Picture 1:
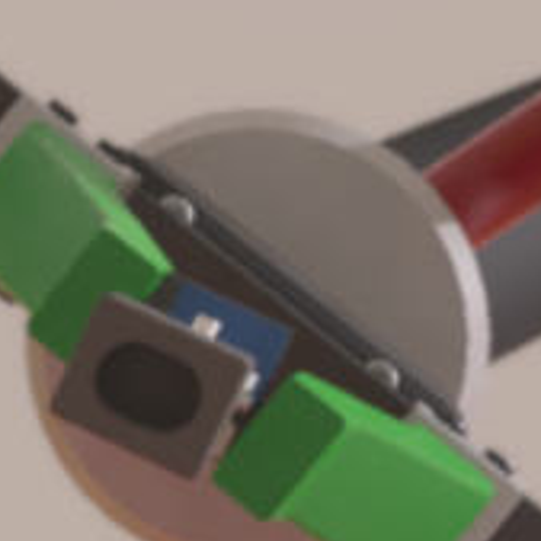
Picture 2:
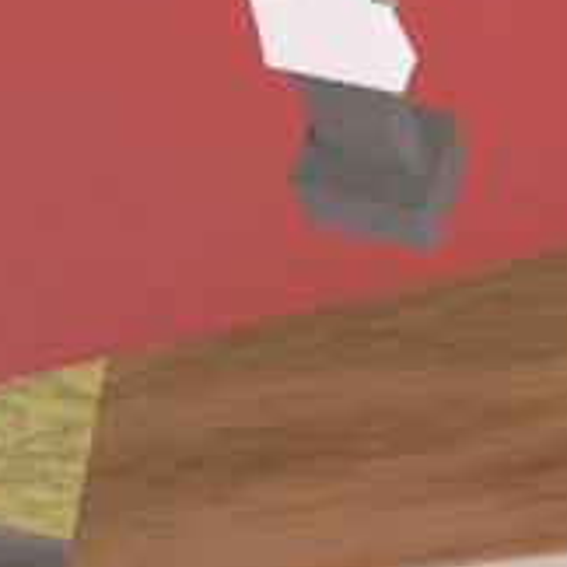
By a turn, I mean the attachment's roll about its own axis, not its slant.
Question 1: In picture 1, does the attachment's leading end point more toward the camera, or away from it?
toward
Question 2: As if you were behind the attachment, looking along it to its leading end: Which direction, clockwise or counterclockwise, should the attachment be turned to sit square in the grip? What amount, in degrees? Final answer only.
counterclockwise, 13°
